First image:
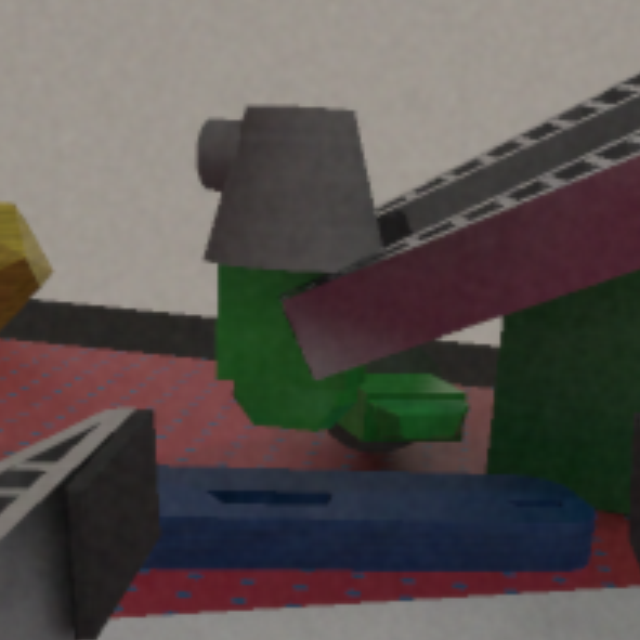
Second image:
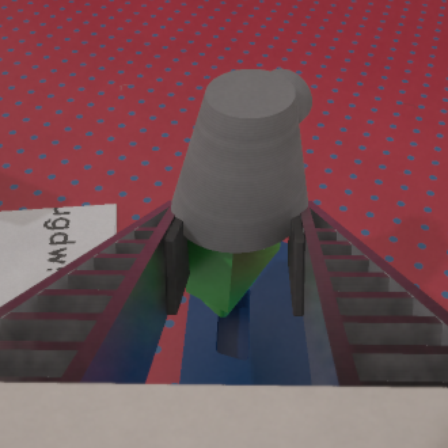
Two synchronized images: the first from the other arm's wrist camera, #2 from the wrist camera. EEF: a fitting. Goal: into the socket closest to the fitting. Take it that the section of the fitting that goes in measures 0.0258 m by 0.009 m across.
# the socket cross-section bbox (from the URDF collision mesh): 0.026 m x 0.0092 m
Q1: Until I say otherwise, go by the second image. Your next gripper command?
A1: Swing the fitting's top 3 deg left, pivoting on its tip. Roll it 29 deg counterclockwise, as seen from its top. Shift the fitting 2.2 mm to the far side. Then push it straight in.
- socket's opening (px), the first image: (272, 497)
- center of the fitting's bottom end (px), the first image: (289, 425)
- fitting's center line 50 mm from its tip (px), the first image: (298, 172)
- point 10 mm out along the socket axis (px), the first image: (276, 450)
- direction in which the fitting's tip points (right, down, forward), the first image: [-0.05, 0.98, 0.18]
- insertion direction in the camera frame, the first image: [-0.09, 0.97, 0.22]
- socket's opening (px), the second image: (233, 321)
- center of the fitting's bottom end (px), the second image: (232, 293)
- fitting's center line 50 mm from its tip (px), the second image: (246, 140)
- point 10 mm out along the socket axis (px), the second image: (234, 299)
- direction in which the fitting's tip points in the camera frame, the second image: [-0.08, 0.77, 0.64]
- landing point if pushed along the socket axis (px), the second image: (231, 328)
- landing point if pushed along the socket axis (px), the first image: (283, 498)

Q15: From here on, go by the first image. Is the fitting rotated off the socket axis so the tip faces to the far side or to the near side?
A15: near side

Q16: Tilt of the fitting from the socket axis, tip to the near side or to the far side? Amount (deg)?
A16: near side, 2 deg
